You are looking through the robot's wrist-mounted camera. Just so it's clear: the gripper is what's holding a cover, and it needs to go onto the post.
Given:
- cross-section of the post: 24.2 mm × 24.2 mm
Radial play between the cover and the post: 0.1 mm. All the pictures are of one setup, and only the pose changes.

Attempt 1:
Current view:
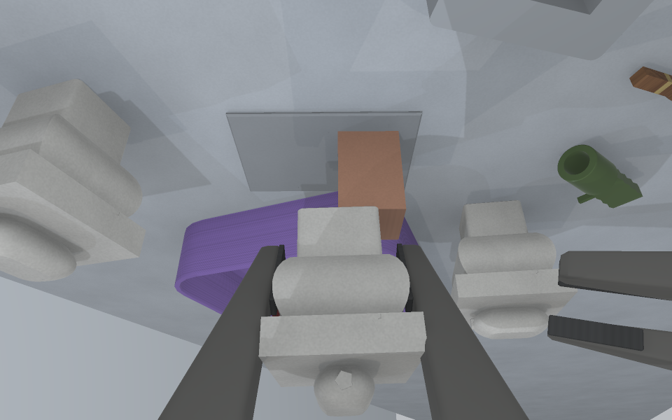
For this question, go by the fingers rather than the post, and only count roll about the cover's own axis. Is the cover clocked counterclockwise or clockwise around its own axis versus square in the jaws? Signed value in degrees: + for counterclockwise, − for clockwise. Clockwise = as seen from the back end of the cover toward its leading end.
0
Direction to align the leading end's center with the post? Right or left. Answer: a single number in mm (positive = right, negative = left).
+12
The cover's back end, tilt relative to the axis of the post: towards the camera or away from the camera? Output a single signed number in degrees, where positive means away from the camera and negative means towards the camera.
0
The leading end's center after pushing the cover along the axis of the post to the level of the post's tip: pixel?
(338, 224)
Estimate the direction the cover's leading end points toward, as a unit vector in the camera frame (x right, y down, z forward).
[-0.03, -0.86, 0.51]
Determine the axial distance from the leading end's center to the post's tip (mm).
1 mm

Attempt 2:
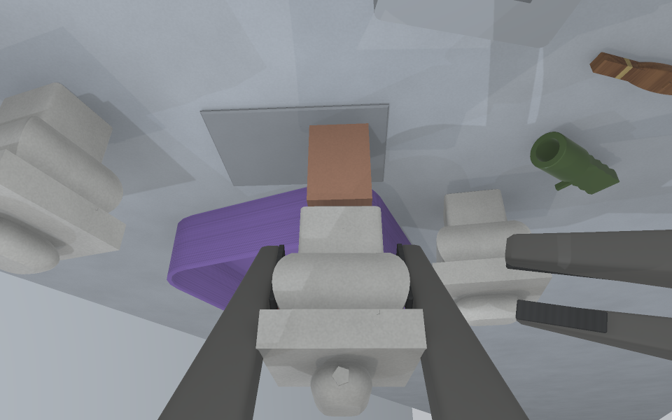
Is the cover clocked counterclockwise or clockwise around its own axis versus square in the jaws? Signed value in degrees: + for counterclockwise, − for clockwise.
0
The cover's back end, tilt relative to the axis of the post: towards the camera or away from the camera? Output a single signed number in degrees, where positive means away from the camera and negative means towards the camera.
-3
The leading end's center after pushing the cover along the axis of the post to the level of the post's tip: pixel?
(340, 212)
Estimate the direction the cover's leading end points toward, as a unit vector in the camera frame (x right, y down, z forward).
[0.00, -0.84, 0.54]
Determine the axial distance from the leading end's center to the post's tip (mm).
6 mm

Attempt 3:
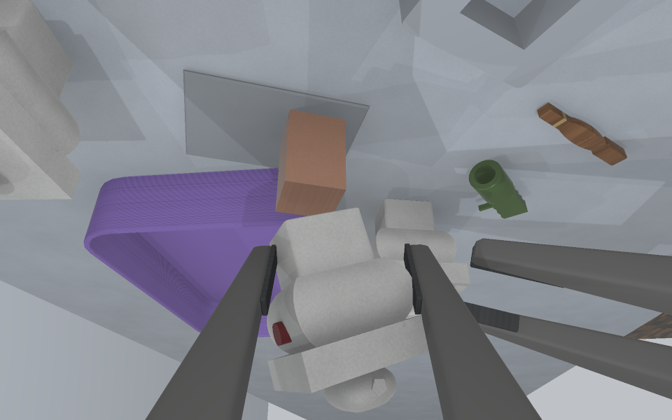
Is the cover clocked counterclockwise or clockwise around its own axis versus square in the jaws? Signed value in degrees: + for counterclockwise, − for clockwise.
-20
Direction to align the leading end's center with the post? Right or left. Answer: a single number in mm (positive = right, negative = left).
-1
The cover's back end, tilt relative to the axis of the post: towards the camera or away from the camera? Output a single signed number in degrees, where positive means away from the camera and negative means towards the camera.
+13
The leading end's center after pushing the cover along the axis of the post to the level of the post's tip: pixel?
(313, 190)
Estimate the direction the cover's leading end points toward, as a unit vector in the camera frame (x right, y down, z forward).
[-0.28, -0.92, 0.26]
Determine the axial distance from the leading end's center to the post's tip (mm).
16 mm

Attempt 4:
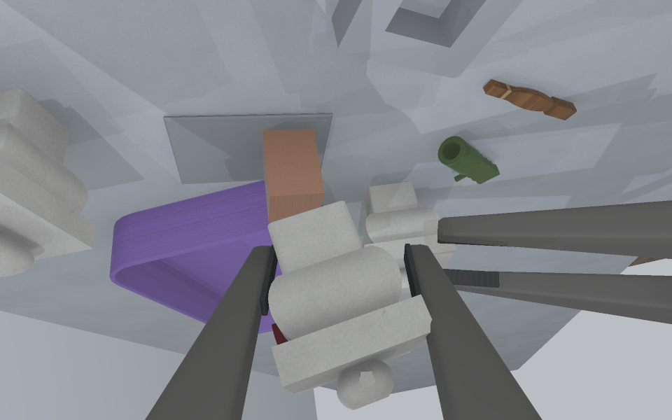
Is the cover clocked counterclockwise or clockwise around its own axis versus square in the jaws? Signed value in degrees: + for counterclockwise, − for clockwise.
-1
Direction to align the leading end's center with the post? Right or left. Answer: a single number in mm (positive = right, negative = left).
-4
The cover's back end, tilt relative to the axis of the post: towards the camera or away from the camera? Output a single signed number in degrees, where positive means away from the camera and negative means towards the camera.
+3
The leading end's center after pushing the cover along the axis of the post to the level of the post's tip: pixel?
(300, 172)
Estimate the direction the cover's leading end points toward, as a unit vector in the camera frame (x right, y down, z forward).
[-0.33, -0.86, 0.40]
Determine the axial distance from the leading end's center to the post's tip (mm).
25 mm

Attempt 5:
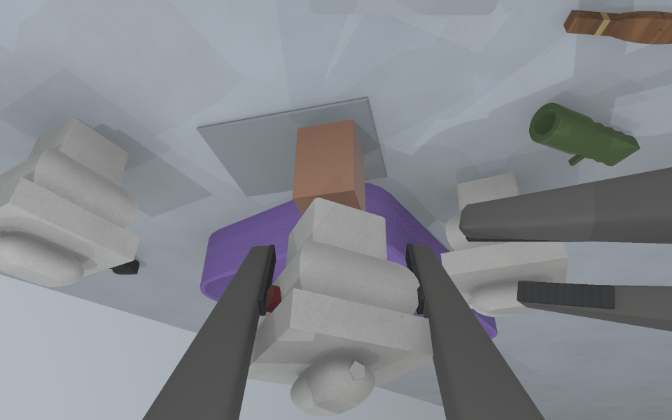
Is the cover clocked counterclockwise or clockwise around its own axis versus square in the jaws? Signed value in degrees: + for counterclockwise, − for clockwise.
-26
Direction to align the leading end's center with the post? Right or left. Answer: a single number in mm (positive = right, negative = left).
-2
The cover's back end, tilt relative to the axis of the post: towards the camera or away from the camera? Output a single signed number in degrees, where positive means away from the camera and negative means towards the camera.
-4
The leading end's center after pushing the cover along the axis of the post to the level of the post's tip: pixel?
(336, 205)
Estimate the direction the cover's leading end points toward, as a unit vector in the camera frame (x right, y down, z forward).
[0.03, -0.80, 0.59]
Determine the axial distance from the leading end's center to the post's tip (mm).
10 mm

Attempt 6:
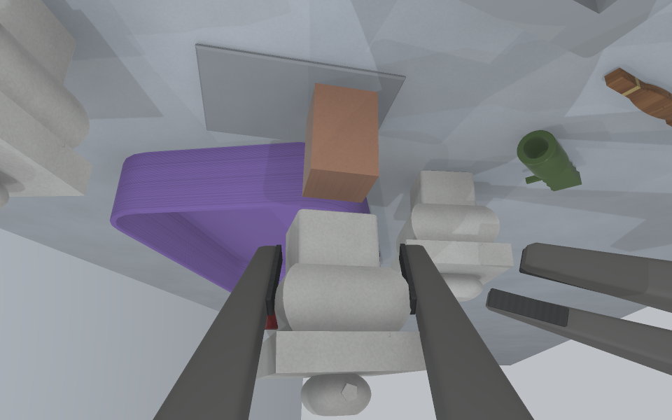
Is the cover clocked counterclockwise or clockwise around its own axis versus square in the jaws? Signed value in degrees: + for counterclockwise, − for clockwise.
-17
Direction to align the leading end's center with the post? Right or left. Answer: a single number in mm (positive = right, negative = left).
+3
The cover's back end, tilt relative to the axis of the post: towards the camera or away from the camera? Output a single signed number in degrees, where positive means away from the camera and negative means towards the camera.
0
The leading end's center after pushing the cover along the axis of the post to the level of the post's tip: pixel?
(330, 194)
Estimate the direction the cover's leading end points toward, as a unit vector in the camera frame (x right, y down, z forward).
[-0.03, -0.93, 0.38]
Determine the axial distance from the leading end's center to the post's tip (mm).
13 mm

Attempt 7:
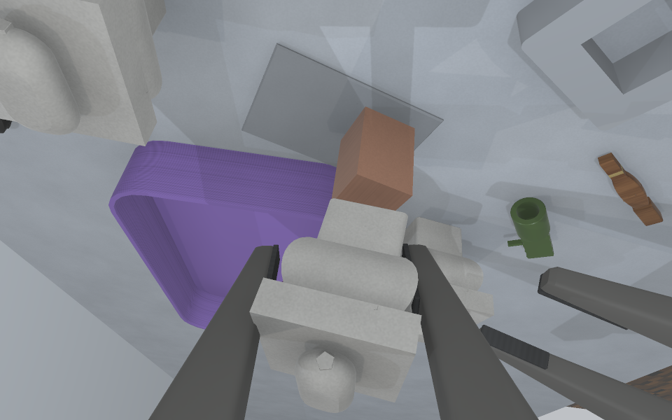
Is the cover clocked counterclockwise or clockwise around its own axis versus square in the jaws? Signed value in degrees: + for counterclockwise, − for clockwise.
-1
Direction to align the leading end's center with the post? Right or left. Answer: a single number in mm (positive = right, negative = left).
0
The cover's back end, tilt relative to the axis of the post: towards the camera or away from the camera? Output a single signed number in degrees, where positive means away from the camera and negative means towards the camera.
-3
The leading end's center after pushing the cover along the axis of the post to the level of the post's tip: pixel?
(369, 197)
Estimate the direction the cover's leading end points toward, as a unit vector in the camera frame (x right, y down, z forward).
[0.25, -0.77, 0.58]
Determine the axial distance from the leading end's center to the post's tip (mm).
14 mm

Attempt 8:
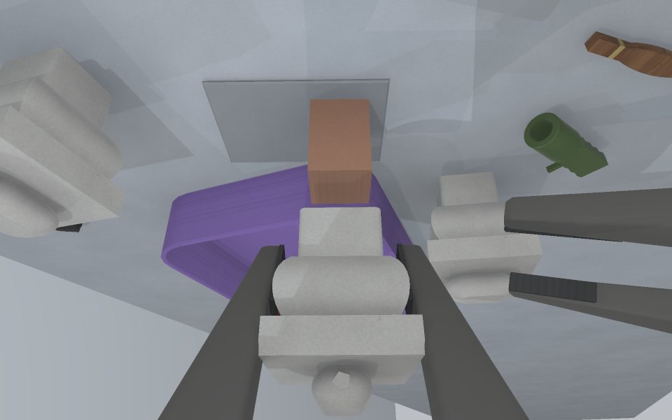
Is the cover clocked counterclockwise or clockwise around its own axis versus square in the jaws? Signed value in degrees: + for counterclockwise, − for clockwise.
0
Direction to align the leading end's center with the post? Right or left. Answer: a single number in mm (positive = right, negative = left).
0
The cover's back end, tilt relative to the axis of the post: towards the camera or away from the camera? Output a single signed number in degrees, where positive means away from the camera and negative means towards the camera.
0
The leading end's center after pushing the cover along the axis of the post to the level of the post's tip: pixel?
(340, 187)
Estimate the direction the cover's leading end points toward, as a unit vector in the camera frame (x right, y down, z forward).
[0.00, -0.86, 0.50]
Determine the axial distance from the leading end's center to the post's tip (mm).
17 mm
